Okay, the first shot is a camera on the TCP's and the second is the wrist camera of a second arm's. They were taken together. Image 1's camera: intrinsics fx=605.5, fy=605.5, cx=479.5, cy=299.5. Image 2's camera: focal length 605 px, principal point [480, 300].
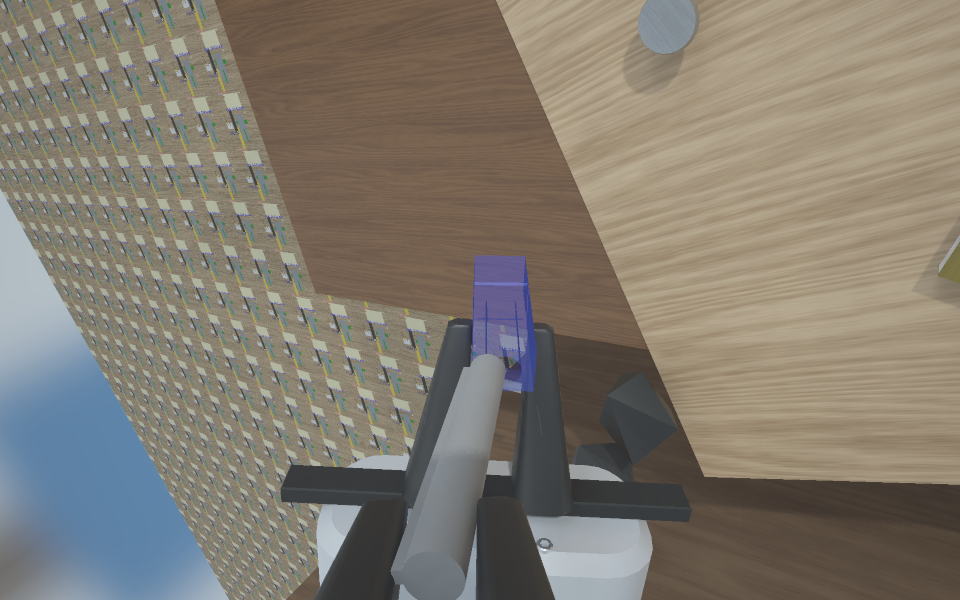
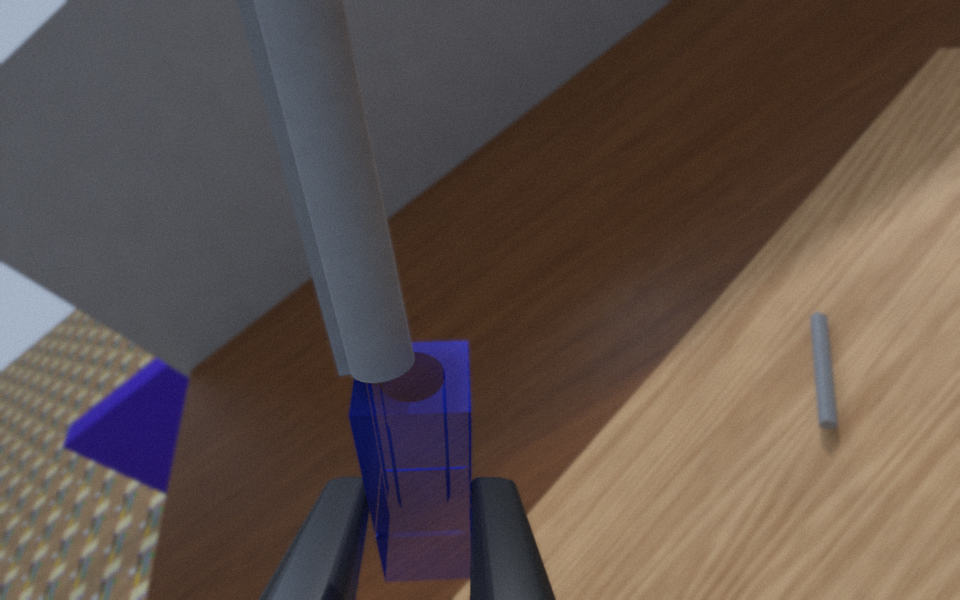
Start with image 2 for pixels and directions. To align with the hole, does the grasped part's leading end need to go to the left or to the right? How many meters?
0.0037 m right

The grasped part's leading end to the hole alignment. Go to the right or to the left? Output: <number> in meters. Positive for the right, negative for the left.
0.0037

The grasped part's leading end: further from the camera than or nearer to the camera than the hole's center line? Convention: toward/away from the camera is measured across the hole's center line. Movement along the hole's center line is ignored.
further

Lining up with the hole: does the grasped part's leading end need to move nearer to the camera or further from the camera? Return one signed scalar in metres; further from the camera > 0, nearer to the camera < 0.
-0.0016

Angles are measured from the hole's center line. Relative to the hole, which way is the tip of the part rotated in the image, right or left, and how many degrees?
Right, 4 degrees

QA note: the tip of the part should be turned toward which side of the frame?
Left

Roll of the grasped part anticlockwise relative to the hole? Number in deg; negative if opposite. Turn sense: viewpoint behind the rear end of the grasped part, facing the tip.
6

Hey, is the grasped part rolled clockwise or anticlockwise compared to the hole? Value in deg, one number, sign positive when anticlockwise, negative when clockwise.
6

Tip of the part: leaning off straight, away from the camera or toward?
Toward

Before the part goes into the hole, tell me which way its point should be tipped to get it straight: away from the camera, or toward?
Away
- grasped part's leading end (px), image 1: [487, 370]
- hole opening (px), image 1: [503, 371]
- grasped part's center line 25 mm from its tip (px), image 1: [474, 421]
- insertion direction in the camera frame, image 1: [0.01, -0.53, 0.85]
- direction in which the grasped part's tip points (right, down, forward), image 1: [0.12, -0.29, 0.95]
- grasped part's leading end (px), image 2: [382, 364]
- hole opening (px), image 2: [411, 376]
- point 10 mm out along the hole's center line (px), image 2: [406, 322]
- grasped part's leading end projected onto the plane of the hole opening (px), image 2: [383, 370]
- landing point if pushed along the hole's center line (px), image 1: [487, 367]
